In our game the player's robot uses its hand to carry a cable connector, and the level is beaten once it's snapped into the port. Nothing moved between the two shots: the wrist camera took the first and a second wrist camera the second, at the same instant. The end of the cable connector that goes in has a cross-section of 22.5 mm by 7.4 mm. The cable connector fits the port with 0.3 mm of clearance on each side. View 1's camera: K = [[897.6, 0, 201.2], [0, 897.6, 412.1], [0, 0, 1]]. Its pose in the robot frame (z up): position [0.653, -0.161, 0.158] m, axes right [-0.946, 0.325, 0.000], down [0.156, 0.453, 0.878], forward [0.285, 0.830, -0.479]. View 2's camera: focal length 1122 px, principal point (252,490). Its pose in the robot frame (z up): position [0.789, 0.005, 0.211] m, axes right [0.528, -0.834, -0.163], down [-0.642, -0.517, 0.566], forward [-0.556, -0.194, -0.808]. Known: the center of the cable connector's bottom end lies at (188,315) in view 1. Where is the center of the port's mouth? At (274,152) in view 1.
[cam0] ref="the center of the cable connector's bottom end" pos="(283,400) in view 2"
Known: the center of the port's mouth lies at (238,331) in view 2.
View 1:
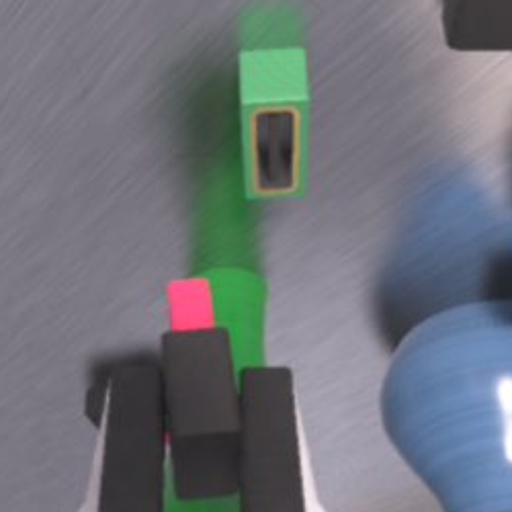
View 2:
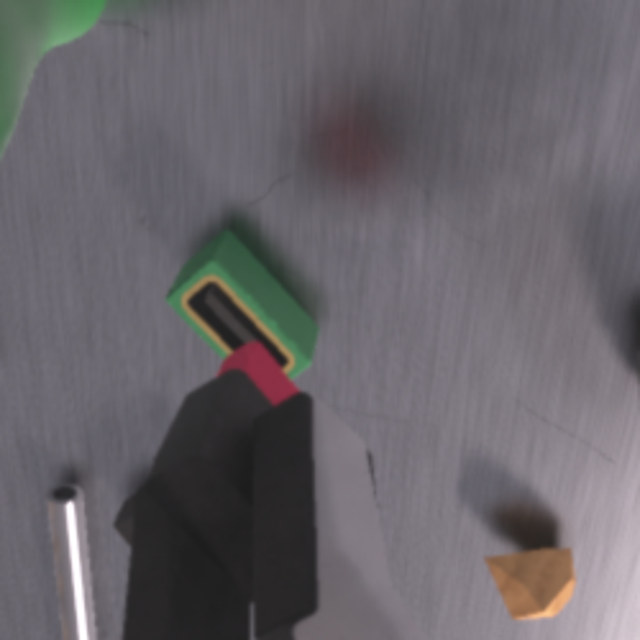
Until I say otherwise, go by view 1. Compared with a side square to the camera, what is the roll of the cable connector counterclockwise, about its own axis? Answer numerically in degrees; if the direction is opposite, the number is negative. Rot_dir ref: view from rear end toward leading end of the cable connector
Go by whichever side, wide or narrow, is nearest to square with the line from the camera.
-3
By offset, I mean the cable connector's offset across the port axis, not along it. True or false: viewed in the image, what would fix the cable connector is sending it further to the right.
True
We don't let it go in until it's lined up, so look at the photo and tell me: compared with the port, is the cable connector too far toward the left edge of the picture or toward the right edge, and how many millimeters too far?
Toward the left edge, 18.4 mm
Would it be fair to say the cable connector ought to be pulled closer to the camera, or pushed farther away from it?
pushed
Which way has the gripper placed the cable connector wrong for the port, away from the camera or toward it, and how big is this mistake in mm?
Toward the camera, 1.7 mm.
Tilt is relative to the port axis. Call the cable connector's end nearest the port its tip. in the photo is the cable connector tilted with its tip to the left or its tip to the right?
left
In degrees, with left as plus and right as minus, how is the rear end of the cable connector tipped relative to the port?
-6°
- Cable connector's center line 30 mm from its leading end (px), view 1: (205,453)
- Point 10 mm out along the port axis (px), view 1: (276,187)
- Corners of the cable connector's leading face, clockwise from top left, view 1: (167,280), (207,277), (207,346), (171,349)
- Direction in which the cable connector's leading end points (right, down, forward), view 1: [-0.11, -0.87, 0.49]
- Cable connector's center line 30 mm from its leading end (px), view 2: (236,521)
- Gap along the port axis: 43.4 mm
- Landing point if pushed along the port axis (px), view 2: (315,286)
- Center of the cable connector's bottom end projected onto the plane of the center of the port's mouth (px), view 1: (189,149)
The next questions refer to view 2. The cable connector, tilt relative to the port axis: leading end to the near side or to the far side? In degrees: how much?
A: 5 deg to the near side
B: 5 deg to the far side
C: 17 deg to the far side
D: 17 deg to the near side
A
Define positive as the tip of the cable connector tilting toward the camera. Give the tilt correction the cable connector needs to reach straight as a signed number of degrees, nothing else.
-5
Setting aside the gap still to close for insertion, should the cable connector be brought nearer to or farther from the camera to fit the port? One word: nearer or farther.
farther
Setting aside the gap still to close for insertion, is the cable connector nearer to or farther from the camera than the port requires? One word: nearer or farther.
nearer
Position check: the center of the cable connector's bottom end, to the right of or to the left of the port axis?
Right
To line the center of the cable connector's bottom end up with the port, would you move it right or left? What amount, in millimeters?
Left, 11.3 mm
